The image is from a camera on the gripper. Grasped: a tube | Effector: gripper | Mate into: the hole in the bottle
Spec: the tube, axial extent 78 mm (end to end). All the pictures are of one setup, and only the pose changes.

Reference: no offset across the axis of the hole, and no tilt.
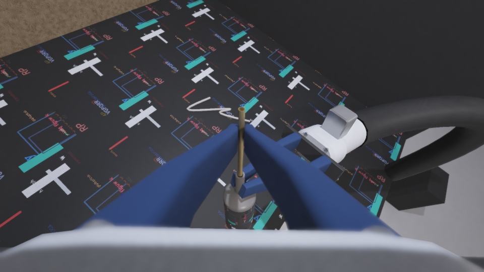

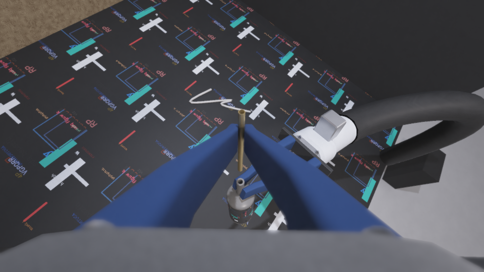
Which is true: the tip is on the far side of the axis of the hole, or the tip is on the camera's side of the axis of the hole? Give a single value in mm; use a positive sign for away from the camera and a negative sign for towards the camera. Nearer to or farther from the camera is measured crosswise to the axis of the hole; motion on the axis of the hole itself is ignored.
-4.2
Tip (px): [240, 169]

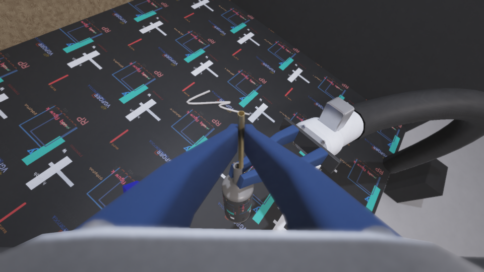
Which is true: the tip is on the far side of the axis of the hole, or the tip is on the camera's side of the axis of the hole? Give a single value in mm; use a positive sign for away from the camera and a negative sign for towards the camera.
-1.3
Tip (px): [241, 166]

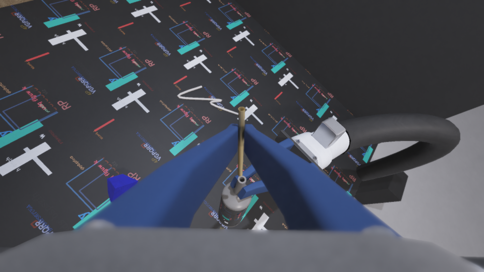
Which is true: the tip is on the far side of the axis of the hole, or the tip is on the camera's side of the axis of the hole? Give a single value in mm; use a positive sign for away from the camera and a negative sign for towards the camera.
-6.7
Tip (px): [240, 174]

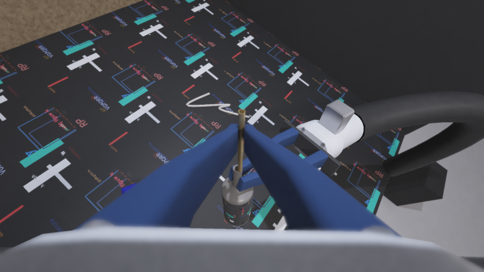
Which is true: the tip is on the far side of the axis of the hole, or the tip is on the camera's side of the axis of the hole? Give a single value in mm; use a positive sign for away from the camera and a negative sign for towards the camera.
-2.0
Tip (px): [240, 170]
